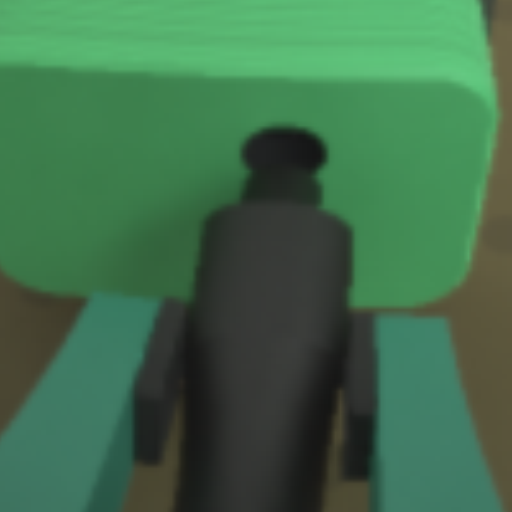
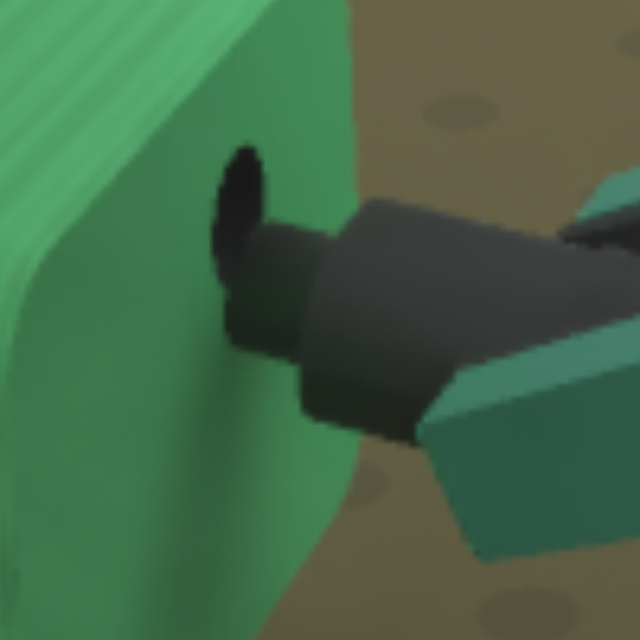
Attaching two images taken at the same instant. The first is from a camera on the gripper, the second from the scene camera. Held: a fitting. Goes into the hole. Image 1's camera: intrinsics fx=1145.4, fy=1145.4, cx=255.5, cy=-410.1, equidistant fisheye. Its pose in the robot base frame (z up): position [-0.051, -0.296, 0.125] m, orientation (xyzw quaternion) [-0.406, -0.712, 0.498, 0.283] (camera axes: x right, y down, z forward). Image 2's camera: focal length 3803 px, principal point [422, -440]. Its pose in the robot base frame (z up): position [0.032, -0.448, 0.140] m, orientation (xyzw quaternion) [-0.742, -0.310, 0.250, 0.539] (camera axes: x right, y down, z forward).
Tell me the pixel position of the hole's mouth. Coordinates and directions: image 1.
[284, 154]
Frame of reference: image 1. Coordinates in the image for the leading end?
[282, 185]
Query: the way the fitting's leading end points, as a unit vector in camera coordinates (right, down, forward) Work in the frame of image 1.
[0.09, -0.43, 0.90]
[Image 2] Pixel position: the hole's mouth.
[239, 217]
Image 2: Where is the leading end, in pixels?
[250, 283]
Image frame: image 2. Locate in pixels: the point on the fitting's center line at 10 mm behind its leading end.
[420, 326]
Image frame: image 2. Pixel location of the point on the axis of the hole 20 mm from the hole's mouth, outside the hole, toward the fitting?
[593, 261]
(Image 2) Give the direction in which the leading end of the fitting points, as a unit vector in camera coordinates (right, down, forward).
[-0.93, -0.17, 0.33]
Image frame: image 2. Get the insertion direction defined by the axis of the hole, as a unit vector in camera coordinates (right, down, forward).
[-0.95, -0.06, 0.32]
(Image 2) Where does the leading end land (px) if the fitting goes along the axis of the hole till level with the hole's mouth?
[242, 282]
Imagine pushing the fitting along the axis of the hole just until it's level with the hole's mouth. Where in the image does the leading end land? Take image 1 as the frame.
[282, 181]
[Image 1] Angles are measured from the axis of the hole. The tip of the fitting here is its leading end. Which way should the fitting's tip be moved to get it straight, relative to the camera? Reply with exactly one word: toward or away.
away
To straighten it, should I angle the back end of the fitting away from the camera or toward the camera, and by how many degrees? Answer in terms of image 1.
Toward the camera, 5.5 degrees
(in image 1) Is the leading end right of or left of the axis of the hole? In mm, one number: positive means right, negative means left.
0
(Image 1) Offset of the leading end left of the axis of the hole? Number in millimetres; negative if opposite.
0
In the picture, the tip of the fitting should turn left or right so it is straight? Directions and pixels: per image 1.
left
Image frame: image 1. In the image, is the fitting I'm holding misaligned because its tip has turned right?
Yes
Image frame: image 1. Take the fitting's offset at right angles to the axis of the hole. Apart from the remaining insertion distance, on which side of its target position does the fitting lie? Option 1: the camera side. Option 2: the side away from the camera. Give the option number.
2
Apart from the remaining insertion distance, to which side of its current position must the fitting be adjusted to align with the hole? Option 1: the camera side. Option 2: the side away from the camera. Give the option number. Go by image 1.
1
